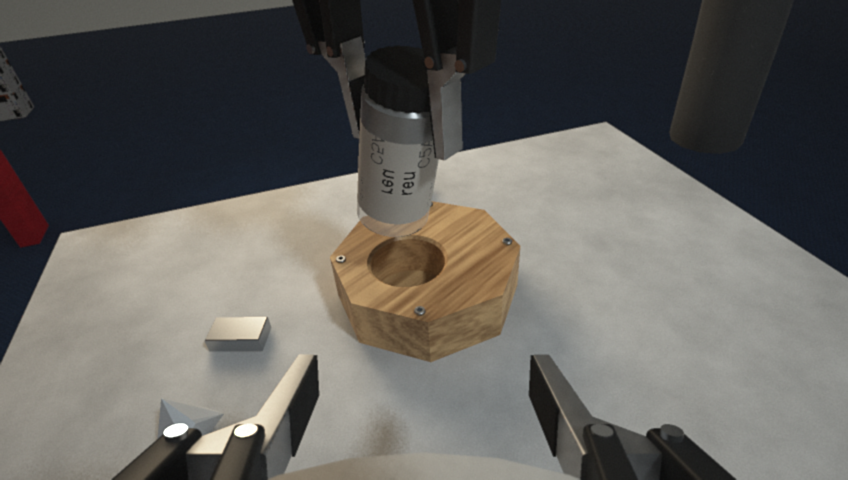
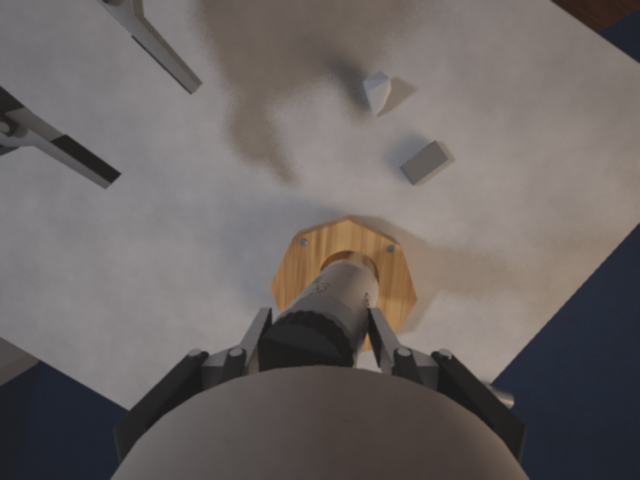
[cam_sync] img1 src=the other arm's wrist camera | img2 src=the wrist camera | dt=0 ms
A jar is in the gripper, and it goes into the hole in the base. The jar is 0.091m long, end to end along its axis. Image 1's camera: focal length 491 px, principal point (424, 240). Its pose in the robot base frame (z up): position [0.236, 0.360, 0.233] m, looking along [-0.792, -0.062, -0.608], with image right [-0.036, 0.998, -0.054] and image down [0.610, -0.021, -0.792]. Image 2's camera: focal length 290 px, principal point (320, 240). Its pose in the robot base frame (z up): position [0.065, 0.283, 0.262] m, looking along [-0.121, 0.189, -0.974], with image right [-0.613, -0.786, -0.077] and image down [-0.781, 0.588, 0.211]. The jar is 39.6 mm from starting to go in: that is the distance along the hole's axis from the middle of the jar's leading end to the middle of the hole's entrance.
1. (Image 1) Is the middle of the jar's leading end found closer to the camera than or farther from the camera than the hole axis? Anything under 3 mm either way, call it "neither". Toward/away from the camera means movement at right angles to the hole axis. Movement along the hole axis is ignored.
closer
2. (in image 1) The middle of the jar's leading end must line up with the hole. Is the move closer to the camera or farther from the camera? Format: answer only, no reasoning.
farther
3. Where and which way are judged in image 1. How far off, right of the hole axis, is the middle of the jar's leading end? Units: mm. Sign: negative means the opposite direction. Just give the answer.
-6
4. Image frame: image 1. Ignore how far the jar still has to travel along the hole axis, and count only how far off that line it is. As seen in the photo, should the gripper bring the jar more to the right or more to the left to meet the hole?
It should bring it more to the right.
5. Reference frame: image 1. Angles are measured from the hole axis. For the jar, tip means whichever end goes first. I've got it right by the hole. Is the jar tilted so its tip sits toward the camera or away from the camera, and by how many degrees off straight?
Tip away from the camera, 10°
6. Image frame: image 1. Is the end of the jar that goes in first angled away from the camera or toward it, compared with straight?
away
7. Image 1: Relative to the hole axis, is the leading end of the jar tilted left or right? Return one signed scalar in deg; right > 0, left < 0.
-9
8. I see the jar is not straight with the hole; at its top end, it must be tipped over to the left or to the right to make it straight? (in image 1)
It must be tipped to the left.
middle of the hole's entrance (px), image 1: (407, 259)
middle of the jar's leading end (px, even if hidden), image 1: (392, 213)
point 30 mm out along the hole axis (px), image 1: (403, 220)
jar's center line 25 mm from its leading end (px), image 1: (396, 180)
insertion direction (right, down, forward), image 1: [0.05, 0.79, 0.61]
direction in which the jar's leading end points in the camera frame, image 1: [-0.13, 0.69, 0.71]
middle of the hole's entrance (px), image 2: (347, 279)
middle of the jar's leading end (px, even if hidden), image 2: (348, 287)
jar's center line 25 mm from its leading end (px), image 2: (339, 302)
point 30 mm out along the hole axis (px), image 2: (347, 293)
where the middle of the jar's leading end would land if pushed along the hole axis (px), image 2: (347, 269)
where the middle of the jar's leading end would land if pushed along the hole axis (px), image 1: (398, 266)
